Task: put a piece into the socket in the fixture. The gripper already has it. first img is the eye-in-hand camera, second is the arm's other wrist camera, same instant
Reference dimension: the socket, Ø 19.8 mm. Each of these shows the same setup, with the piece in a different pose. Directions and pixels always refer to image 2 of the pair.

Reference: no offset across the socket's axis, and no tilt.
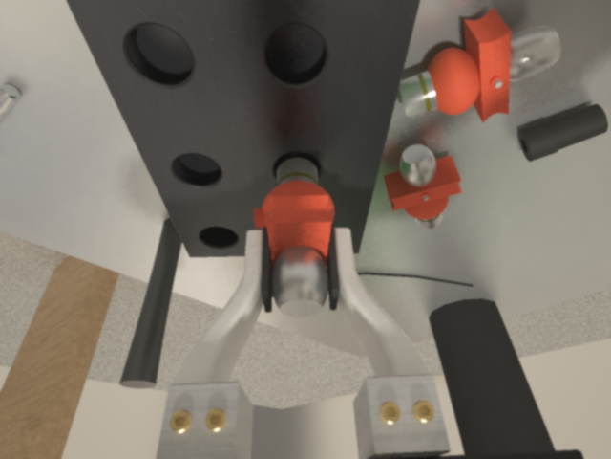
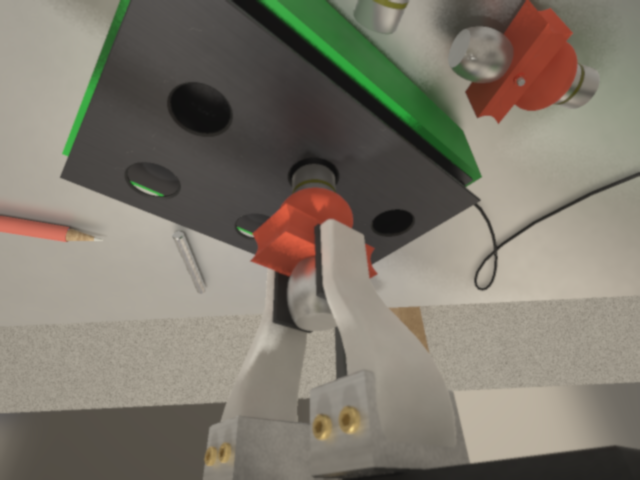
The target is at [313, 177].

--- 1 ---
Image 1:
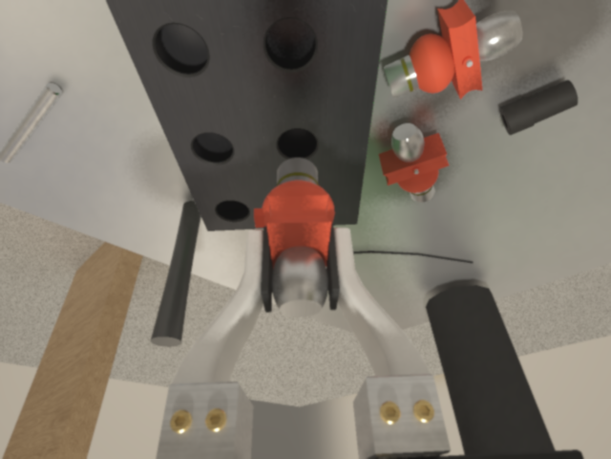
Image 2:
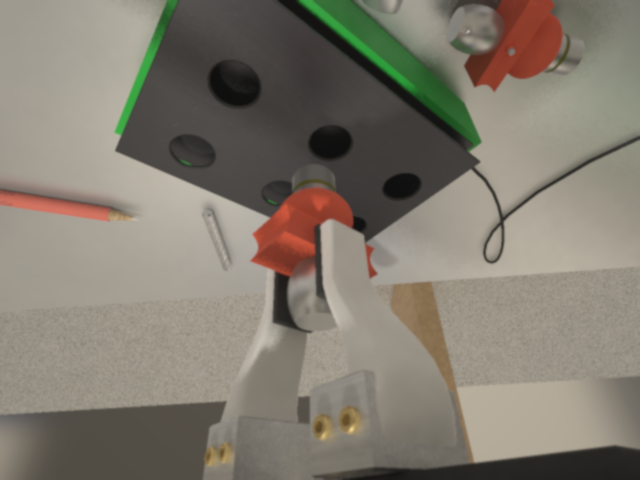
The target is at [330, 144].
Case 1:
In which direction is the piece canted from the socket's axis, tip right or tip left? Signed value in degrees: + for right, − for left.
0

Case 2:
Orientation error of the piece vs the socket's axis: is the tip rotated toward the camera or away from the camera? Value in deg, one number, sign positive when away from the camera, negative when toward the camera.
0
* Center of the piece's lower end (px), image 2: [313, 179]
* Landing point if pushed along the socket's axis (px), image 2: [312, 133]
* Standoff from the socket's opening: 30 mm

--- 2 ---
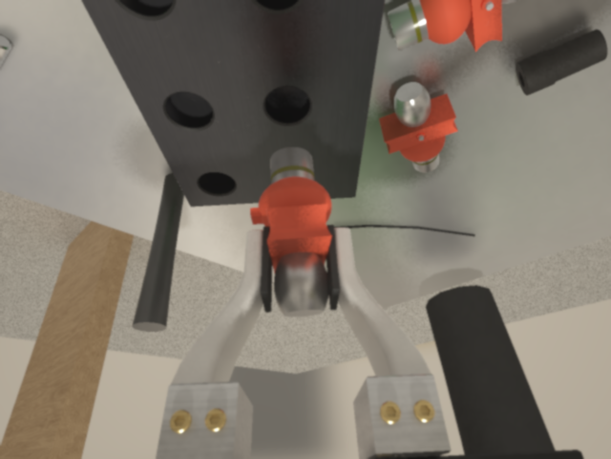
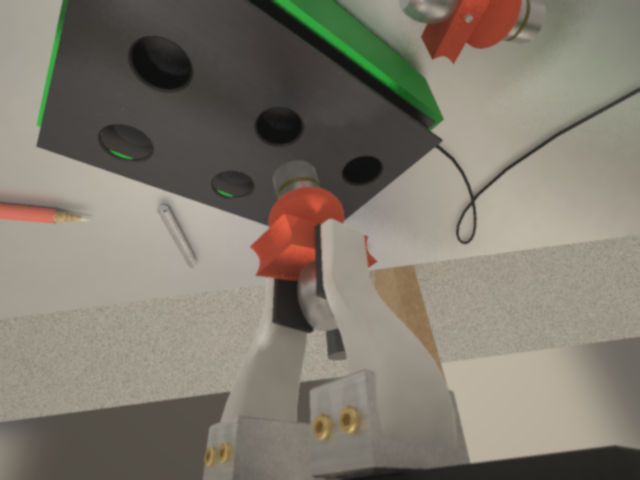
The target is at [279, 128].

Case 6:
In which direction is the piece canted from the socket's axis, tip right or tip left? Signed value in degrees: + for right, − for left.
-8

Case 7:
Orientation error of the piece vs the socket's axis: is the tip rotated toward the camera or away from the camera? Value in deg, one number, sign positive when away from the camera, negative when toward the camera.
-4
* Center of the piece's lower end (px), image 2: [293, 174]
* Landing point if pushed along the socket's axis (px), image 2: [290, 132]
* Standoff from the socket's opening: 25 mm

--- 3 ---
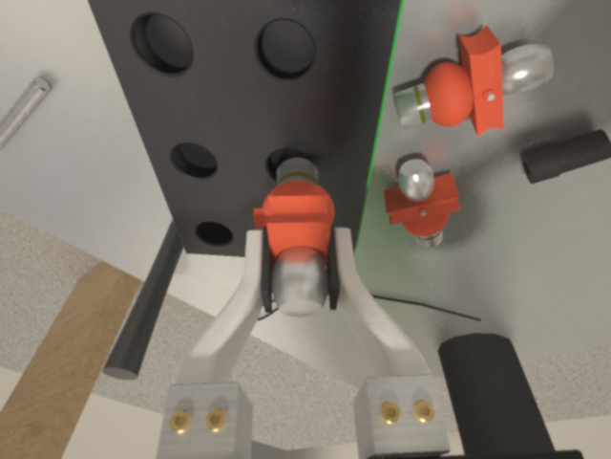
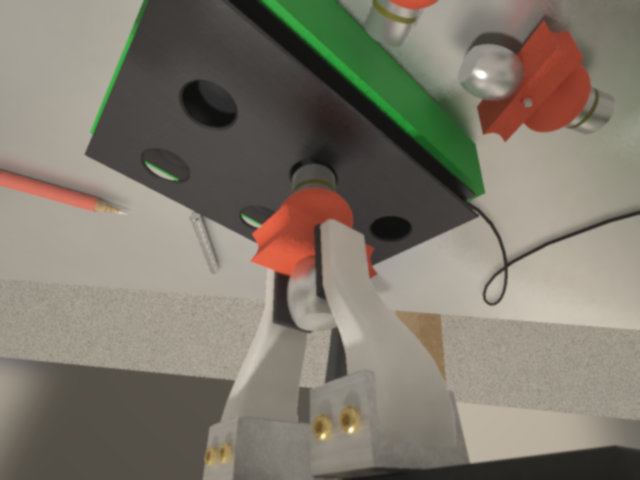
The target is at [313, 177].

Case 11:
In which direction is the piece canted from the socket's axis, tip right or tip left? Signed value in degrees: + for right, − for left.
-8

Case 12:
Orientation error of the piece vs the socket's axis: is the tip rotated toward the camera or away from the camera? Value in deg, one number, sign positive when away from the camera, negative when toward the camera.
2
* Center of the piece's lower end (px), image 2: [313, 179]
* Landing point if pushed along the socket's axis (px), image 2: [315, 169]
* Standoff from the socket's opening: 6 mm

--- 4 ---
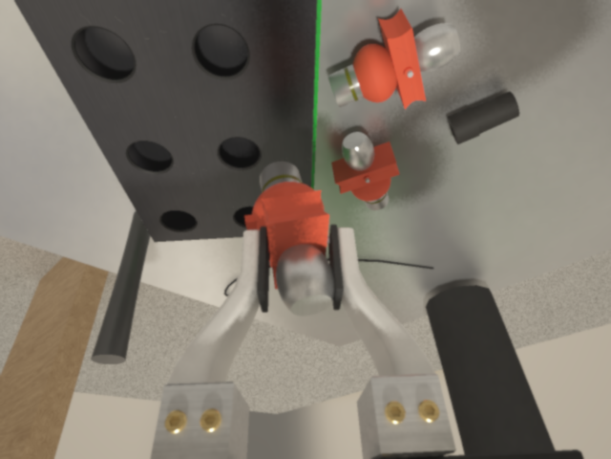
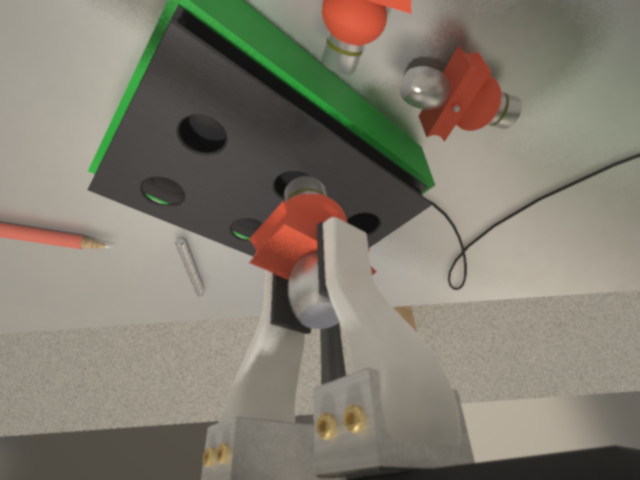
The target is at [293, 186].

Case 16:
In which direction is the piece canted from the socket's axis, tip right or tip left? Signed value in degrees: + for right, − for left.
-3

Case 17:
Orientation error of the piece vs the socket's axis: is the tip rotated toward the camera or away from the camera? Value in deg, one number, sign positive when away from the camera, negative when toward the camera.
7
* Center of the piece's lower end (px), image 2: [305, 192]
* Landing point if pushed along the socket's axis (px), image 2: [303, 154]
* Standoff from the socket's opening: 25 mm

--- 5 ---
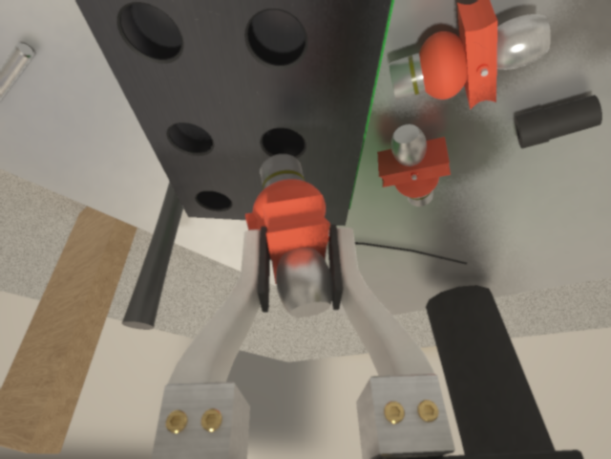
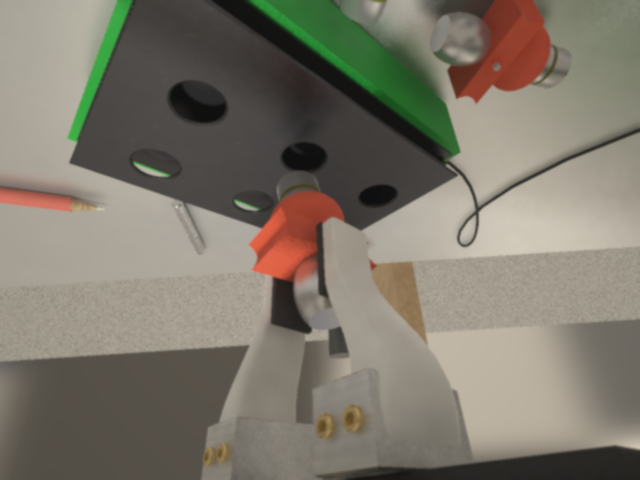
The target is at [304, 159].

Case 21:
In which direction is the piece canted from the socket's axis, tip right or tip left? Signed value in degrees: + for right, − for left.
-8

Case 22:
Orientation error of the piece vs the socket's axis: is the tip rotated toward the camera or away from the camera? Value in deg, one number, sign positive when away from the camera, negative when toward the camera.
12
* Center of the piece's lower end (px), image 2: [297, 186]
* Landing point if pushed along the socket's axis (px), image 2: [296, 153]
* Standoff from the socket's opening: 18 mm
